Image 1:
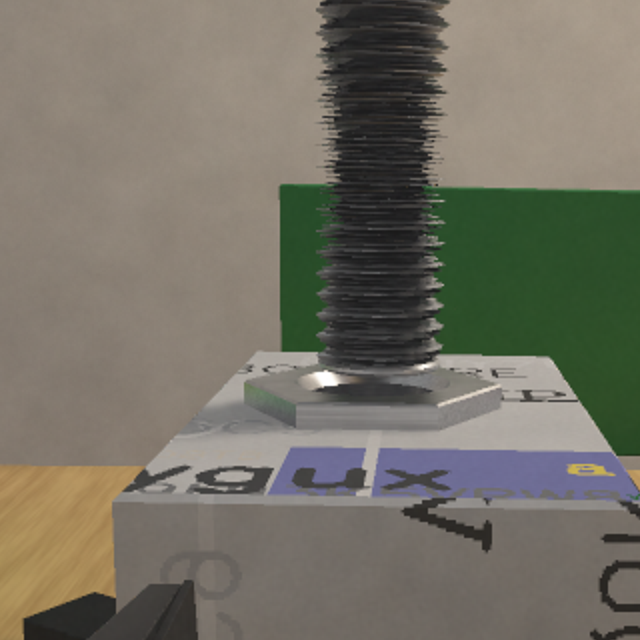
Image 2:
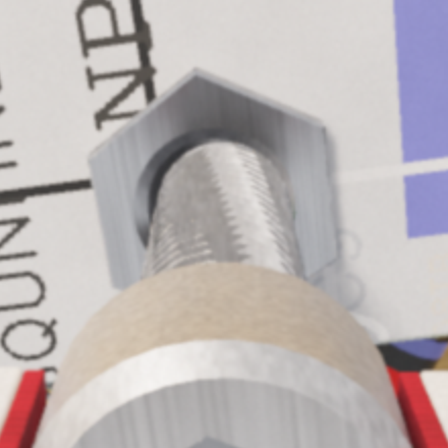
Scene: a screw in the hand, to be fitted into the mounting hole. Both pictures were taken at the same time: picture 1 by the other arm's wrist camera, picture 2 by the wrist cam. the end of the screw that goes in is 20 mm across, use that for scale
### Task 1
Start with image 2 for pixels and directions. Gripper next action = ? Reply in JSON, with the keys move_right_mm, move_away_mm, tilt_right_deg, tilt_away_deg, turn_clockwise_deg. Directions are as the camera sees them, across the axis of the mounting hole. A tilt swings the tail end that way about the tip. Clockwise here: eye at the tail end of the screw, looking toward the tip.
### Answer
{"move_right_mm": -1.3, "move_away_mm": 1.3, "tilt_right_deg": 0, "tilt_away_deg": 0, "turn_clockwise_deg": 0}
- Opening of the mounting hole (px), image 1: (373, 381)
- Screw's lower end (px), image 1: (379, 367)
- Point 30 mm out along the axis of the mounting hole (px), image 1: (374, 188)
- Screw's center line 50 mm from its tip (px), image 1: (382, 32)
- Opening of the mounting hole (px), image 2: (214, 210)
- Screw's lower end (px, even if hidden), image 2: (223, 206)
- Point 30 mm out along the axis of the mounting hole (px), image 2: (211, 277)
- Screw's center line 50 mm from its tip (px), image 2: (222, 336)
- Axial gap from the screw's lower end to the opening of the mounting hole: 2.6 mm
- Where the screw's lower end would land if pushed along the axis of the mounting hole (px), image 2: (223, 202)
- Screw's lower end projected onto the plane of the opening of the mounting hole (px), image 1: (379, 383)
